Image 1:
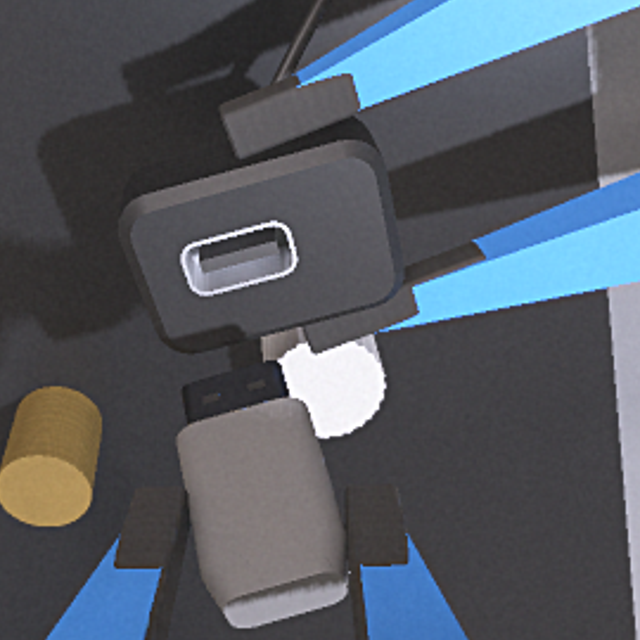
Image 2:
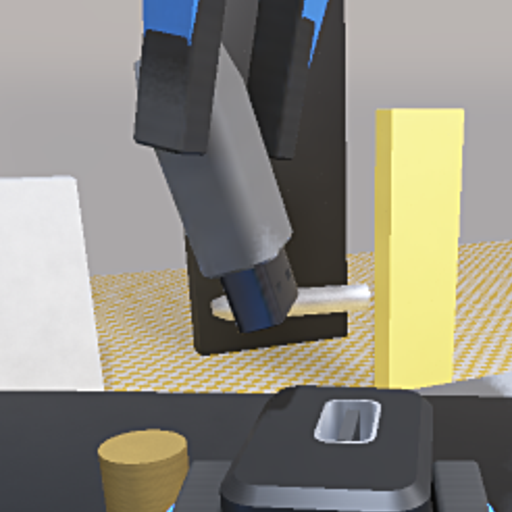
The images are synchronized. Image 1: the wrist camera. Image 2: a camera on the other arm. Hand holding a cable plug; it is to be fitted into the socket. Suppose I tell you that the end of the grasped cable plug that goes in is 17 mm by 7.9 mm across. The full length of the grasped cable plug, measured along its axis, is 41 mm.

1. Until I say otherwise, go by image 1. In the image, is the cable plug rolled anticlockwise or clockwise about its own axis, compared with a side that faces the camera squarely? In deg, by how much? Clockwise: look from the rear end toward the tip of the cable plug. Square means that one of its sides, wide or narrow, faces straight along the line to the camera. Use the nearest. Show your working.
Across its tip, its midline runs from (184, 400) to (283, 371)
Square to the camera, that would run from (183, 397) to (283, 374)
So it's rolled about 4° anticlockwise
Answer: 4 degrees anticlockwise
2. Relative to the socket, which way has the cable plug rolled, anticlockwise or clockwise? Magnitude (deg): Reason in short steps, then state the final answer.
Across its tip, its midline runs from (184, 400) to (283, 371)
Matched to the socket, that would run from (184, 401) to (283, 371)
So it's rolled about 1° clockwise
Answer: 1 degree clockwise
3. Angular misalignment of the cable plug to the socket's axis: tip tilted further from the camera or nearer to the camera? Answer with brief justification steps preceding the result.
Tip at (233, 386)
30 mm back along its center line: (270, 535)
If it were straight, that would be at (242, 502)
The difference has a component of 40.8 px further from the camera
At about 5.3 px/mm, that's 40.8 / 5.3 = 7.7 mm
Its rear end leans asin(7.7 / 30) = 15° that way, so its tip points nearer to the camera
Answer: Nearer
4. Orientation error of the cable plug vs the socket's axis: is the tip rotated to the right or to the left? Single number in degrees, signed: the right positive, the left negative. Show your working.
Tip at (233, 386)
30 mm back along its center line: (270, 535)
If it were straight, that would be at (242, 502)
The difference has a component of 25.3 px to the right
At about 7.04 px/mm, that's 25.3 / 7.04 = 3.6 mm
Its rear end leans asin(3.6 / 30) = 7° that way, so its tip points to the left
Answer: -7
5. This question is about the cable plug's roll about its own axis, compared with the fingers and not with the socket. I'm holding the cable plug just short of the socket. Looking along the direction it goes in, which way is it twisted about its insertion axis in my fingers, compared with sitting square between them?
Counterclockwise
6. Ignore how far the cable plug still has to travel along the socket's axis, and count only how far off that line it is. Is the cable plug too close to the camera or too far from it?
Too far
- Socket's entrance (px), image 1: (239, 259)
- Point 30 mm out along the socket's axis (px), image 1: (248, 349)
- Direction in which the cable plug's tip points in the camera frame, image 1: [-0.22, -0.78, 0.58]
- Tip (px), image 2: (270, 313)
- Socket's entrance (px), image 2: (349, 420)
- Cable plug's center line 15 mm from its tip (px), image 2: (240, 226)
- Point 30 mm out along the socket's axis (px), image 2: (348, 238)
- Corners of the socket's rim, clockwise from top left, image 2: (330, 400), (378, 402), (370, 442), (316, 440)
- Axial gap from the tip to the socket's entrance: 16.5 mm
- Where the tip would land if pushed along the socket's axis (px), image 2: (274, 404)
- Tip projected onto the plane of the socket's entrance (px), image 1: (230, 336)
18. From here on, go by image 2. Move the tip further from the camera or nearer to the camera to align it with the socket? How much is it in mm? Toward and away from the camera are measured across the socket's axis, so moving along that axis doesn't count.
7.8 mm nearer
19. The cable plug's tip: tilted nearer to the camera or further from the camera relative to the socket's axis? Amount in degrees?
1 degree further
